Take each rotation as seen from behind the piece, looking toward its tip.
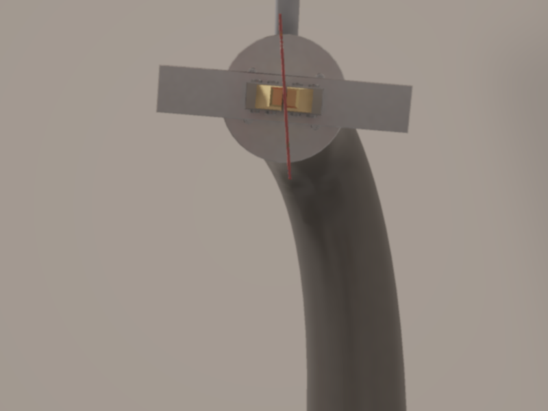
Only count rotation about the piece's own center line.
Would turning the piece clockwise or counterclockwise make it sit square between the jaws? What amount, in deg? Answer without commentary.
8° counterclockwise
